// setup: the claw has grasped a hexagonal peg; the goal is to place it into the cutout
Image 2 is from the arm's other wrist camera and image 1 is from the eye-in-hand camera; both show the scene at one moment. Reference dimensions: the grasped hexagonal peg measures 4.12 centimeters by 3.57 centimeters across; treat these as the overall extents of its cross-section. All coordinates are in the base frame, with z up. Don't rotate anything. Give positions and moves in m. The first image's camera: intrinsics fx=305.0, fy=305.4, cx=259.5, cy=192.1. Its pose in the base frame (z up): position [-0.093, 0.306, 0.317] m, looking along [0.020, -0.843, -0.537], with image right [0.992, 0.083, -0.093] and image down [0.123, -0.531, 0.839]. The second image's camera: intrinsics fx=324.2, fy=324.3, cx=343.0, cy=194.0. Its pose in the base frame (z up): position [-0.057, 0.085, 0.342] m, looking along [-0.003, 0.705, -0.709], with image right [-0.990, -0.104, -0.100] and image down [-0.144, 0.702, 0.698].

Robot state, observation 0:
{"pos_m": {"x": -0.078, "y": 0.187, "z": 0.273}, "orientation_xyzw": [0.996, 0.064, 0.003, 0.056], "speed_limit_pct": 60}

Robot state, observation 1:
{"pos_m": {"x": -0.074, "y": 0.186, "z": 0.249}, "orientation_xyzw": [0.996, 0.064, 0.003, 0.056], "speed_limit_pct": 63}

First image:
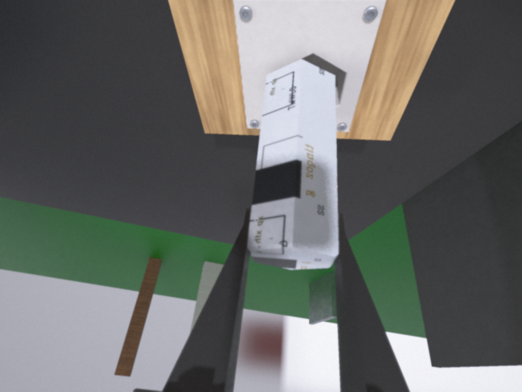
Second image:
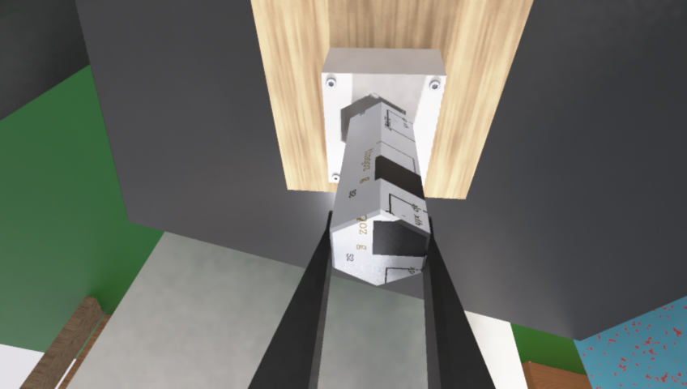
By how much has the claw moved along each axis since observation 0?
{"x": 0.004, "y": -0.001, "z": -0.024}
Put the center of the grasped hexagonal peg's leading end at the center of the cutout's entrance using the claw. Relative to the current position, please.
{"x": 0.006, "y": -0.002, "z": -0.003}
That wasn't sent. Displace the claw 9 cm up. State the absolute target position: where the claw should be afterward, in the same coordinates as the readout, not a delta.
{"x": -0.074, "y": 0.186, "z": 0.339}
